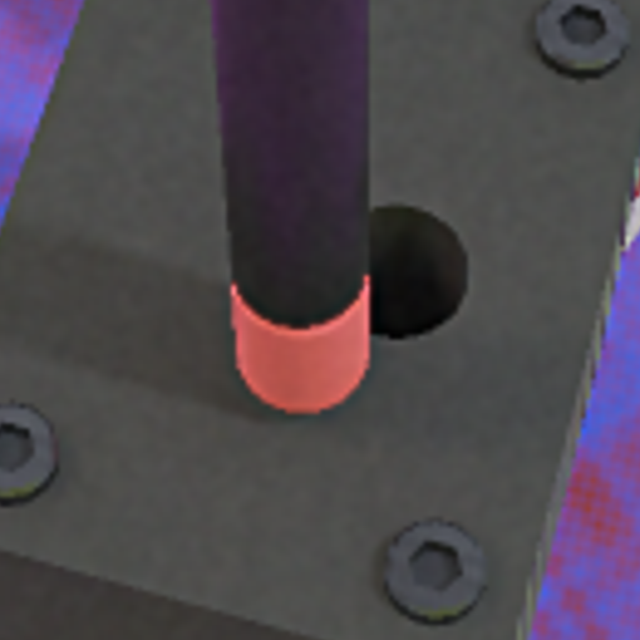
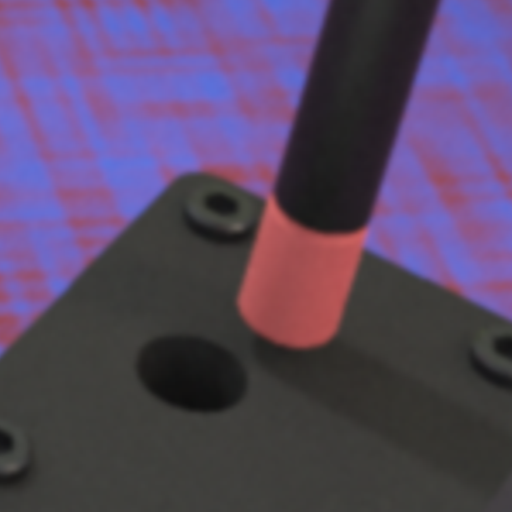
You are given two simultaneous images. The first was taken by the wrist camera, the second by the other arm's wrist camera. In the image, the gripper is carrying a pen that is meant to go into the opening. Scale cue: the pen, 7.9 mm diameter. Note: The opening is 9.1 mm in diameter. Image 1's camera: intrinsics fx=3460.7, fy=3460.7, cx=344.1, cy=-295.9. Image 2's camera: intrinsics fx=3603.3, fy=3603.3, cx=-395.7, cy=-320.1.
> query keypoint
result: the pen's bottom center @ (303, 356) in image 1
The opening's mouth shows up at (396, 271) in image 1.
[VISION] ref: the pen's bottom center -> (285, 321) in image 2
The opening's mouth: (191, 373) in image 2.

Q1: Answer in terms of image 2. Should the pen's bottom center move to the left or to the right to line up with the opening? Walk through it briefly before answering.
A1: Bottom at (285, 321), opening at (191, 373)
Gap along the axis ≈ 2.3 mm
Pushed straight in, it lands at (279, 342)
Its miss has a component of 77.9 px to the right
Scale that way ≈ 12.8 px/mm
Offset = 77.9 / 12.8 = 6.1 mm
Answer: left
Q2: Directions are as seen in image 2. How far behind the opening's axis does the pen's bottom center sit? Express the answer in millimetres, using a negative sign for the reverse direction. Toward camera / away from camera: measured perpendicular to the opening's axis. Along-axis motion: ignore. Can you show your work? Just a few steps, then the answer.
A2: Image 2: bottom at (285, 321), opening at (191, 373)
Image 1: bottom at (303, 356), opening at (396, 271)
Let g be the gap along the axis, d the offset away from image 2's camera, and s the offset to the right in image 2
s ≈ 6.1 mm
In image 2 it looks 5.9 mm out along the axis: 0.76 g + 0.65 d - 0.01 s = 5.9
In image 1 it looks -5.6 mm out along the axis: 0.43 g - 0.89 d - 0.13 s = -5.6
Solving: g = 2.3 mm, d = 6.5 mm
Answer: 6.5
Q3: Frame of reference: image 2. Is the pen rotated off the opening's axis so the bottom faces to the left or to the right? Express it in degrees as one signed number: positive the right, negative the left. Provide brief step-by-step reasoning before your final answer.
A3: Bottom at (285, 321)
30 mm back along its center line: (376, 27)
If it were straight, that would be at (362, 22)
The difference has a component of 14.5 px to the right
At about 13.53 px/mm, that's 14.5 / 13.53 = 1.1 mm
Its upper end leans asin(1.1 / 30) = 2° that way, so its bottom points to the left
Answer: -2
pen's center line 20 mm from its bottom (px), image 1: (297, 207)
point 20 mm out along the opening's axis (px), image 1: (411, 119)
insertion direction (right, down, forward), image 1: [-0.03, 0.57, 0.82]
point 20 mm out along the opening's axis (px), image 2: (239, 177)
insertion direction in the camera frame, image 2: [-0.10, 0.85, 0.52]
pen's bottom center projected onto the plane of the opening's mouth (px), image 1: (302, 372)
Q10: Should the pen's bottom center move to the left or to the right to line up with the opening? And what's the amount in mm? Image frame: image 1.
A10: 5.3 mm right
